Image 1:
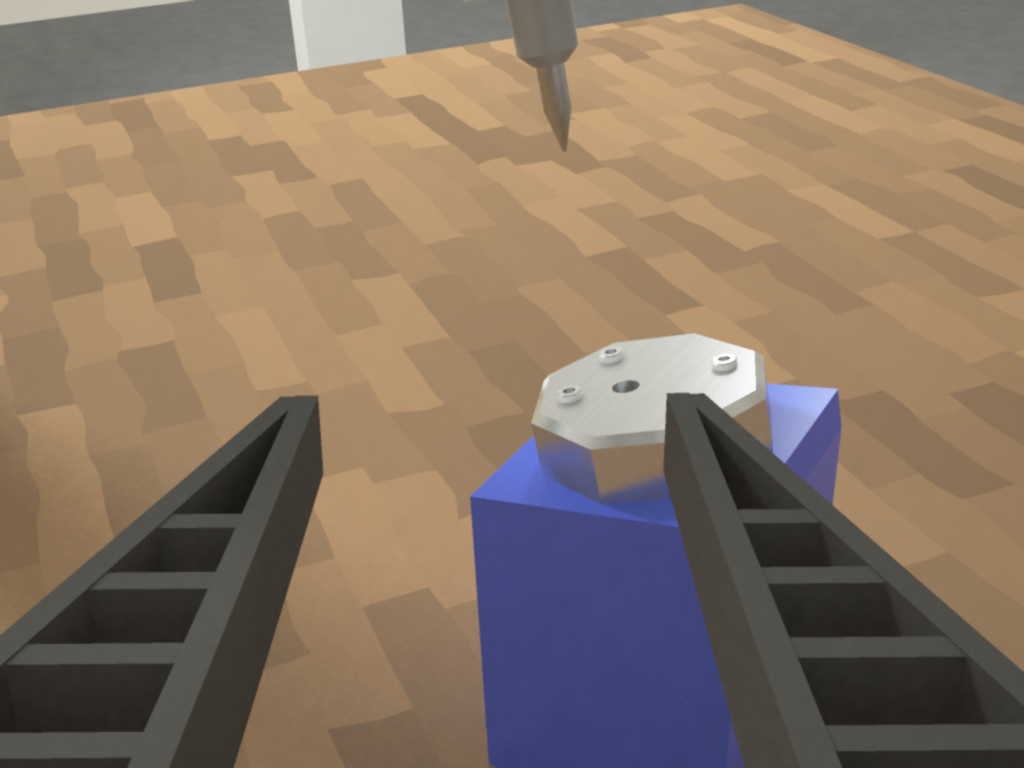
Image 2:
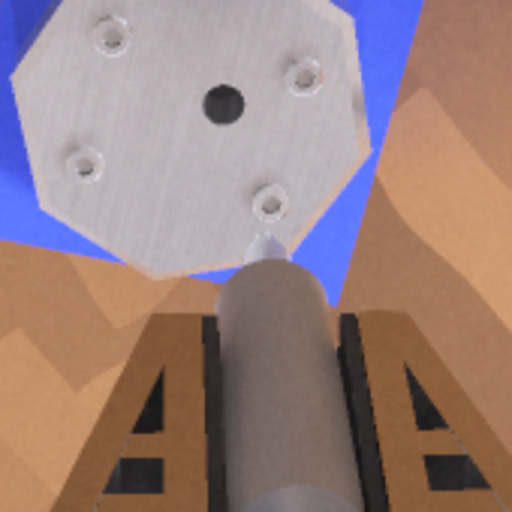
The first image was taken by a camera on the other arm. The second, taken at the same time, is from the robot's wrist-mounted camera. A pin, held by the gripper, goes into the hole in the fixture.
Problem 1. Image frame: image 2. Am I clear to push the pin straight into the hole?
No. Tilt the pin's rear end 2° toward the viewer, pivoting on its tip. Shift the pin 3 mm to the left and 2 mm away from the viewer. Then push it straight in.
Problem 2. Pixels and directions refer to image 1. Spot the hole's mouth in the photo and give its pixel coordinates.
(625, 386)
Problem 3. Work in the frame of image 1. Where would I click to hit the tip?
(564, 151)
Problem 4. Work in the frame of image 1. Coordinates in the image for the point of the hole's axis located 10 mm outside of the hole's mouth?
(616, 333)
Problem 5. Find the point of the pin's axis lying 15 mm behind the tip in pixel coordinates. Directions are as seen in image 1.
(547, 53)
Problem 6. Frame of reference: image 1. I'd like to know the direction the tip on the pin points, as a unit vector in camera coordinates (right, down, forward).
[0.18, 0.91, 0.37]
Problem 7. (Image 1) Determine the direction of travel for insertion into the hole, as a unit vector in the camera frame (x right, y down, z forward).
[0.20, 0.89, 0.41]
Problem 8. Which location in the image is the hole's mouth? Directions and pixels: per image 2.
(223, 105)
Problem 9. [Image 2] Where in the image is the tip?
(263, 232)
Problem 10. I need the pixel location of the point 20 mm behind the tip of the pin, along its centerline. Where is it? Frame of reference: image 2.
(274, 335)
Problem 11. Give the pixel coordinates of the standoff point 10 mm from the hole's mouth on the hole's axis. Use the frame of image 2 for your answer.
(226, 134)
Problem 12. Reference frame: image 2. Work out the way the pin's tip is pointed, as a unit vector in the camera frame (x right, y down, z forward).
[-0.01, -0.46, 0.89]
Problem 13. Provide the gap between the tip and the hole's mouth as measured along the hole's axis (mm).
42 mm
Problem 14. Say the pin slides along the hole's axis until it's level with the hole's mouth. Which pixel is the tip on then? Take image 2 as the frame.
(245, 89)
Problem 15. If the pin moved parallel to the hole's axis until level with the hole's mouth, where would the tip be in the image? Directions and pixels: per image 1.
(608, 392)
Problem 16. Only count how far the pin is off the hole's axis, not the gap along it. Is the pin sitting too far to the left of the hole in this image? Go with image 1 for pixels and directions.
Yes
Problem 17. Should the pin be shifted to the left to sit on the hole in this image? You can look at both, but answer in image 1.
No
